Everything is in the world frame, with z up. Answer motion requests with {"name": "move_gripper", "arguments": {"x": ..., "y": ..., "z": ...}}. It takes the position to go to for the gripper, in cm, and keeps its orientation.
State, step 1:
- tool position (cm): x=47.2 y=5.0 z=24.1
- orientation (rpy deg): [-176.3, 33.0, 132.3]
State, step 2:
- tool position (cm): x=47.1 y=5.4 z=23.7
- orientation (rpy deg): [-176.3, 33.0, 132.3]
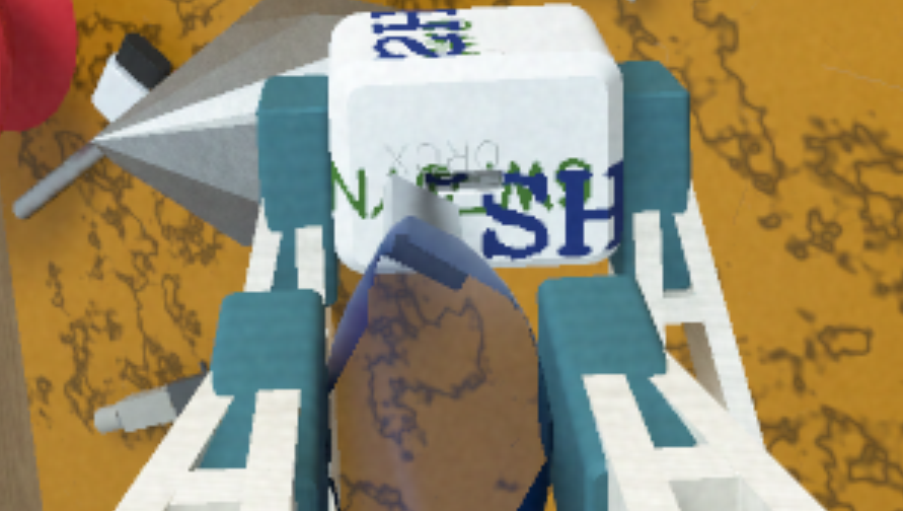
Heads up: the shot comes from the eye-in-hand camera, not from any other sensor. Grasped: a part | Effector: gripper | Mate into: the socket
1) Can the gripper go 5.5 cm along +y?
{"name": "move_gripper", "arguments": {"x": 47.1, "y": 10.9, "z": 23.7}}
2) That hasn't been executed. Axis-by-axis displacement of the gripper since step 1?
x=-0.1 y=0.4 z=-0.4
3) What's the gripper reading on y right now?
5.4 cm
